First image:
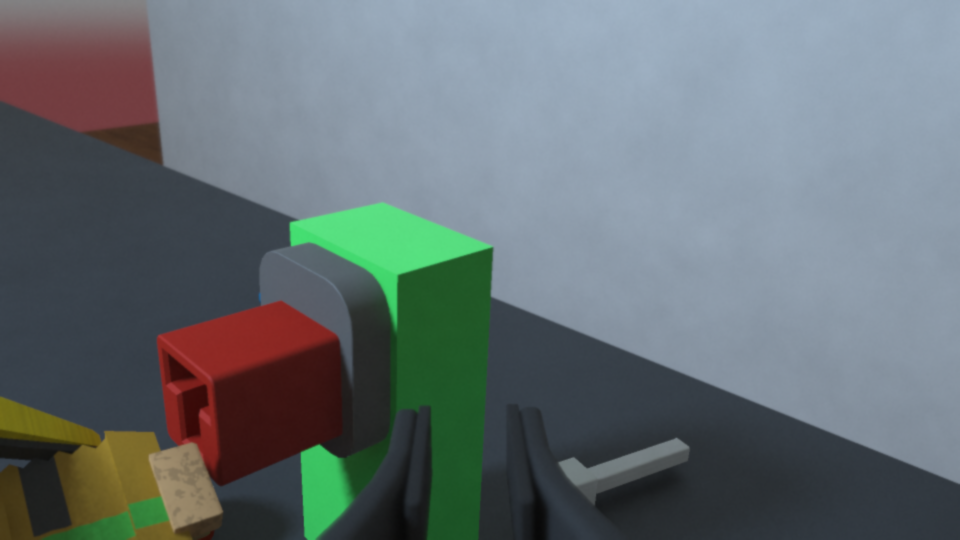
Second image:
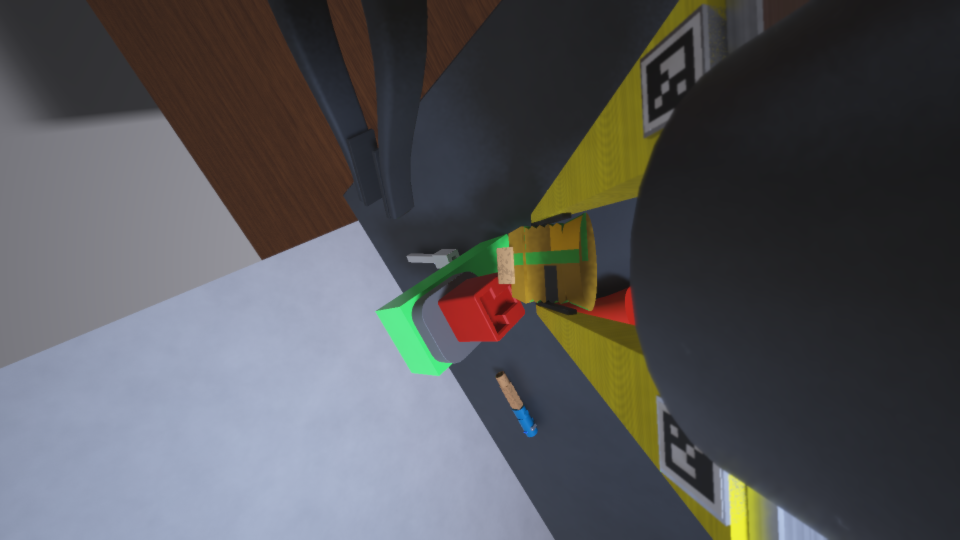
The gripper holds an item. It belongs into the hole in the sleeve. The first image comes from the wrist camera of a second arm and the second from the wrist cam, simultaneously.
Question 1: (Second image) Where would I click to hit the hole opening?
(501, 304)
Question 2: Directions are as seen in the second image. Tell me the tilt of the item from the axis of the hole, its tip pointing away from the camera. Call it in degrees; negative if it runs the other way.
-3
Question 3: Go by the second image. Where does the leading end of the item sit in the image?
(508, 265)
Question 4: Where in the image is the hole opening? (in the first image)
(187, 409)
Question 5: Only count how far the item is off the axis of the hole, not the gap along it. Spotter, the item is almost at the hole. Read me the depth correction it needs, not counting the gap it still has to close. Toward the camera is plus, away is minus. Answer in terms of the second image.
+6.2 mm
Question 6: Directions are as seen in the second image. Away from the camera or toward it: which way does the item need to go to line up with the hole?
toward
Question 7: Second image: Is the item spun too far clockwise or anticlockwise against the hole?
clockwise
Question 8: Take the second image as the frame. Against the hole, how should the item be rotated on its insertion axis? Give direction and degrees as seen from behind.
Anticlockwise 23°
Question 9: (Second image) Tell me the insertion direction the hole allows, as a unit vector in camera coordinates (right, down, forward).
[-0.68, 0.17, 0.71]
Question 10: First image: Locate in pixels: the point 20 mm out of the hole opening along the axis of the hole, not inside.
(103, 440)
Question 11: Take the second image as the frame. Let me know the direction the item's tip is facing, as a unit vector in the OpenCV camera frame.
[-0.73, 0.03, 0.68]
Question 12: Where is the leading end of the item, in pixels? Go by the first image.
(207, 499)
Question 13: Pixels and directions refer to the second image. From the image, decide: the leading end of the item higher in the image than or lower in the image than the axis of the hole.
higher
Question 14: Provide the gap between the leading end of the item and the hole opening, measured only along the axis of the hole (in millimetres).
4.8 mm
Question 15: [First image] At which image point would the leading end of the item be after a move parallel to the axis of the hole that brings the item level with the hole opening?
(226, 491)
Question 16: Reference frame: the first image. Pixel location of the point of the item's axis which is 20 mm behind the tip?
(114, 529)
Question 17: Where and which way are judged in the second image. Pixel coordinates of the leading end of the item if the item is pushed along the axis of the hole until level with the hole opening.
(502, 266)
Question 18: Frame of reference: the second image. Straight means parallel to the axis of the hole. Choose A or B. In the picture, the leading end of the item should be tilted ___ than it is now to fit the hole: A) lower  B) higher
A
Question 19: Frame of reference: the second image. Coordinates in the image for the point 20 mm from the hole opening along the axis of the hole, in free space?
(528, 301)
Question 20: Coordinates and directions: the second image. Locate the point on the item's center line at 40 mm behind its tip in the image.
(571, 262)
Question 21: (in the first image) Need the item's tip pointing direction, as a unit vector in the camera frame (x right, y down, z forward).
[0.82, -0.17, 0.54]
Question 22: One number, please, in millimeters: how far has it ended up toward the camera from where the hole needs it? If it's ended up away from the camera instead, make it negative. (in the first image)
+6.3 mm
